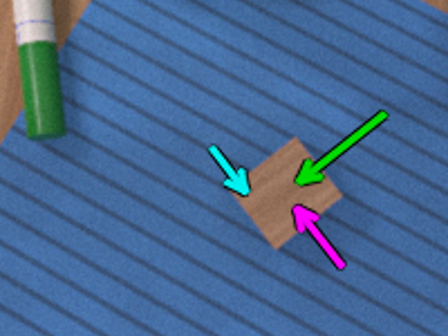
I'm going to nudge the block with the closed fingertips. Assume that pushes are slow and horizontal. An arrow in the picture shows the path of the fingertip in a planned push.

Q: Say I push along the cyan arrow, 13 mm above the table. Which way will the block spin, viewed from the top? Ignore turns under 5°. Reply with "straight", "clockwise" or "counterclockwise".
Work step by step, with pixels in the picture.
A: The push goes from (212, 149) to (245, 191).
In the picture, it goes mostly down.
The center of mass is at (285, 193).
The push's line passes left of the center of mass.
Pushing down, left of the center of mass, turns it counterclockwise.
Answer: counterclockwise
